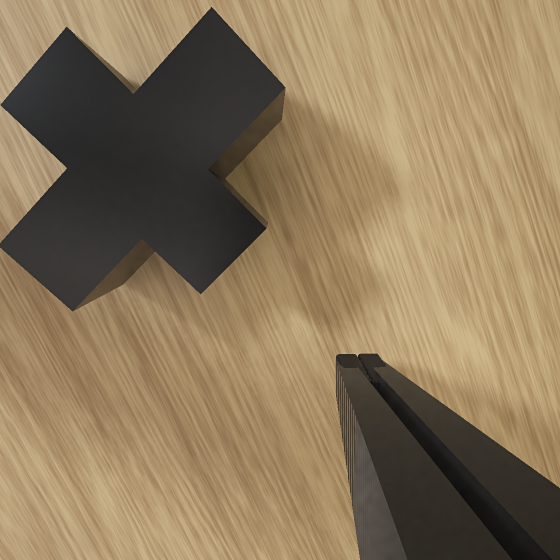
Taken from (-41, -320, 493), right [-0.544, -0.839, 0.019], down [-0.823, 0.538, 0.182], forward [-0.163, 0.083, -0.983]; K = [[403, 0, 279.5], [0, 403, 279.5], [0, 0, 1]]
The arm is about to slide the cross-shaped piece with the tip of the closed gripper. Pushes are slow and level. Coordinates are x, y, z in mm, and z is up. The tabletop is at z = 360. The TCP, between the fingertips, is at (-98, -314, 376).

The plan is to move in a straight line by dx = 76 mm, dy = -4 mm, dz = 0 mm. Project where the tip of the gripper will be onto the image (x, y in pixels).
(227, 151)

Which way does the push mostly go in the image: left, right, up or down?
up

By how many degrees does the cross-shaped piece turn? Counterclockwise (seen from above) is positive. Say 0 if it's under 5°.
34
